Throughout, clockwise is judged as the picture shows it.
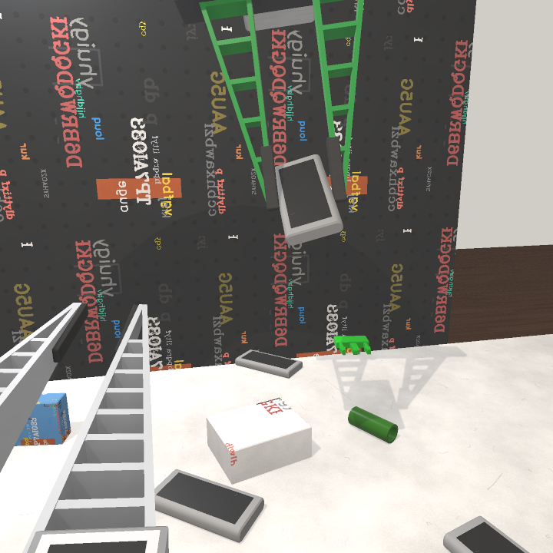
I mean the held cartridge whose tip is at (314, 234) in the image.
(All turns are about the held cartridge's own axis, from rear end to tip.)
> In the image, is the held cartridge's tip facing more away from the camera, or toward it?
Toward

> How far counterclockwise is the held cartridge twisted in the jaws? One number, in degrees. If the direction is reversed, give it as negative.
8.8

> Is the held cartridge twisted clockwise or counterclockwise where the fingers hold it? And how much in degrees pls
8.8 deg counterclockwise
